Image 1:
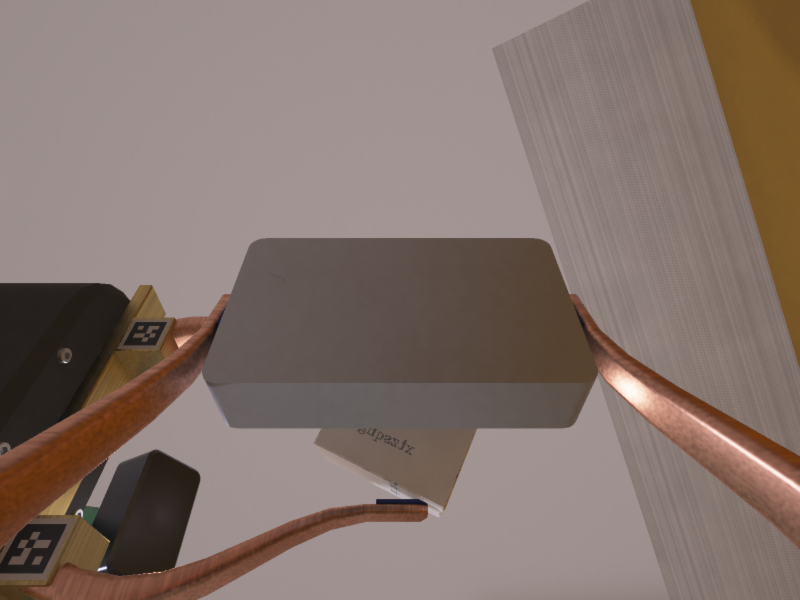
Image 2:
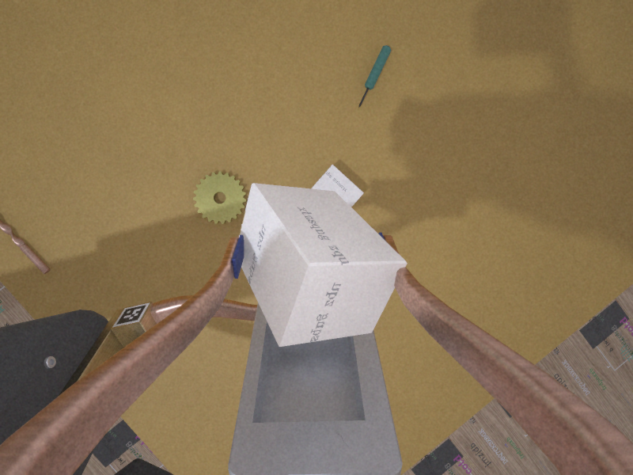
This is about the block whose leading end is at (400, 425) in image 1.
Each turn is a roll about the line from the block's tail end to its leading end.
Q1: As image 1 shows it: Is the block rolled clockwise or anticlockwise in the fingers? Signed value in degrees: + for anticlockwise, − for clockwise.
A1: -25.6
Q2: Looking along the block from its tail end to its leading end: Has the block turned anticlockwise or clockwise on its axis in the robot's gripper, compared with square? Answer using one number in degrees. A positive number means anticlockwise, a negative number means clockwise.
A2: 25.6
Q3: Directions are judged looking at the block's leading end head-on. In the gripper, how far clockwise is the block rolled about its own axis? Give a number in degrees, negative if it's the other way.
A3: 25.6
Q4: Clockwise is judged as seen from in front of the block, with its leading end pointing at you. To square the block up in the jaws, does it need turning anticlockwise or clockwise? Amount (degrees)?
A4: 25.6° anticlockwise
